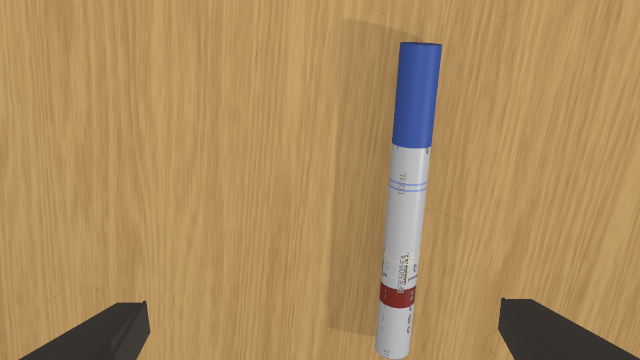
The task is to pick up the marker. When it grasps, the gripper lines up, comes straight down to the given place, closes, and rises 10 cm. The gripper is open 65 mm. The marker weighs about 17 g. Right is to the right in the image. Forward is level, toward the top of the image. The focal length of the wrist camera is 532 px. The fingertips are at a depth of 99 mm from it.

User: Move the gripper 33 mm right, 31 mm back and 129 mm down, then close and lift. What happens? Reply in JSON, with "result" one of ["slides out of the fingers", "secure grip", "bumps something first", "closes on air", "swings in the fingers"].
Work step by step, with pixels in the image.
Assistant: Open fingertips: (324, 211) and (474, 209)
Their height above the table: 7 mm
Way in: clear.
The fingers overlap it by 9 mm from their tips.
Width at the pads: 15 mm
Once gripped, the pads press on it head-on.
Weight: about 17 g
Center of mass: (405, 210), 0 mm horizontally from the middle of where it's gripped
The pads can hold that.
Answer: {"result": "secure grip"}

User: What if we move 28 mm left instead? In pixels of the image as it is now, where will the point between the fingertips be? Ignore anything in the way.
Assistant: (173, 314)

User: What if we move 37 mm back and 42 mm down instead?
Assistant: (322, 344)
